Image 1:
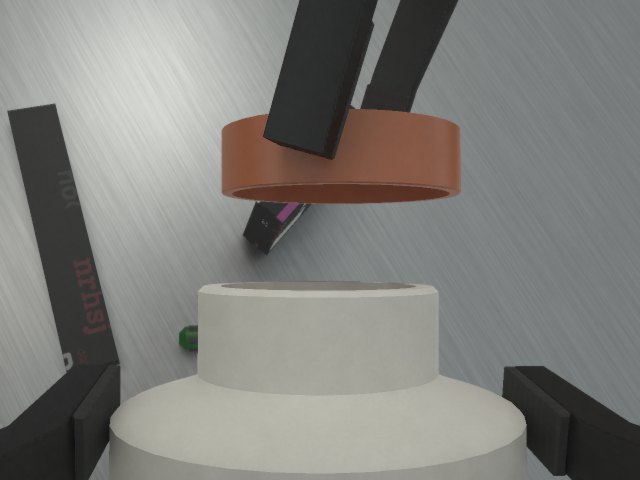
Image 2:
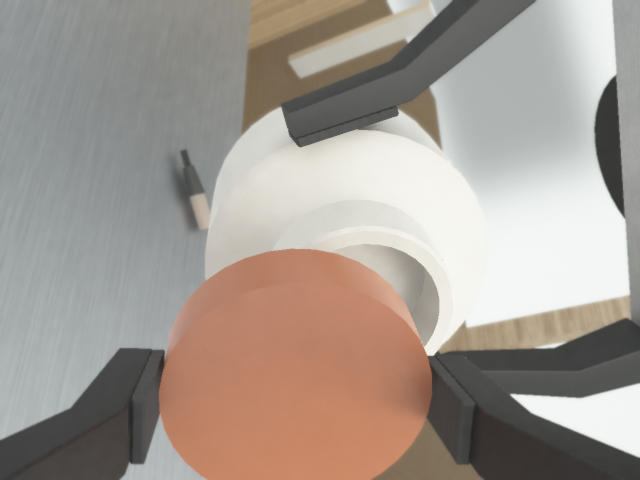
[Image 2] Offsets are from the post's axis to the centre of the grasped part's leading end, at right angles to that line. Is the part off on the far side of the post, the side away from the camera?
No
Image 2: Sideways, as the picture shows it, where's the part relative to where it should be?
Too far left
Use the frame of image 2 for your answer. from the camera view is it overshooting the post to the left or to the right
to the left
